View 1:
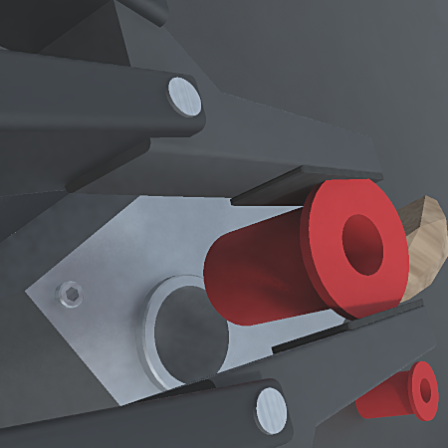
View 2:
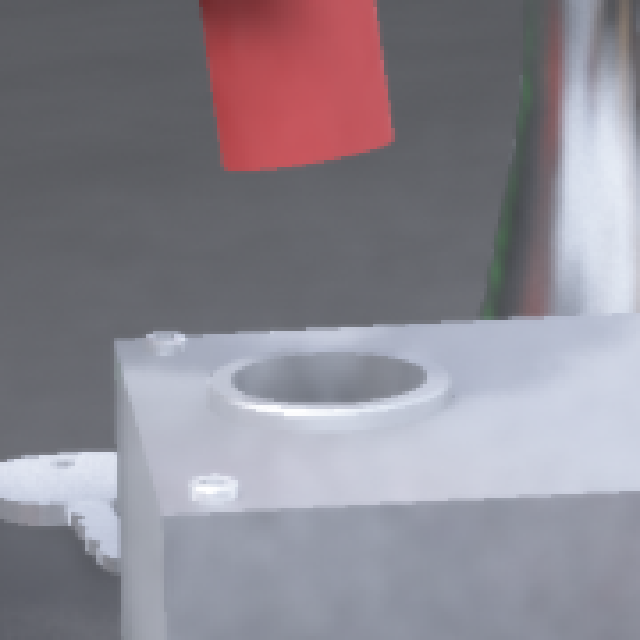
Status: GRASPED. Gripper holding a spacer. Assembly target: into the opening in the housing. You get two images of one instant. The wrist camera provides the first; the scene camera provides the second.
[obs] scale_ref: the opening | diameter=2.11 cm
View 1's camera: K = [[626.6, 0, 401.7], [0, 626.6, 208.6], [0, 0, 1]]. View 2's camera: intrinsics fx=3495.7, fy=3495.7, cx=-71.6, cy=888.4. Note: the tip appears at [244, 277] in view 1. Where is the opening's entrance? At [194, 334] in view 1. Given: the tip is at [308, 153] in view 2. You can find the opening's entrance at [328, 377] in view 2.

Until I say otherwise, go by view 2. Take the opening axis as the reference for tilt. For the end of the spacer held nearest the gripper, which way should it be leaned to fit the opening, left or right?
right
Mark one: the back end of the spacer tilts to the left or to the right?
left
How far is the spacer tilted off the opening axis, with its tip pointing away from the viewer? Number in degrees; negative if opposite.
-5
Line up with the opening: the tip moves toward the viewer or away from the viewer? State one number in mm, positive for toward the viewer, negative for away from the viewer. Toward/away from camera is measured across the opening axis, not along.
10.9
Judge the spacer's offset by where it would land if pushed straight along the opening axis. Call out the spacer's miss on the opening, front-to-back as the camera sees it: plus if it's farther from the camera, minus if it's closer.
+10.9 mm
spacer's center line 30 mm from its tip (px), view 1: [361, 245]
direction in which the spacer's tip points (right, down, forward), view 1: [-0.79, 0.24, 0.57]
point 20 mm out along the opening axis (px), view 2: [328, 192]
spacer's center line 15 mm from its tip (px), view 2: [288, 12]
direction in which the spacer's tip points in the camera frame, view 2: [0.17, 0.94, 0.30]
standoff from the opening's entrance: 21.9 mm
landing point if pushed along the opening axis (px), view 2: [309, 351]
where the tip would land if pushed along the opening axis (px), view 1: [163, 296]
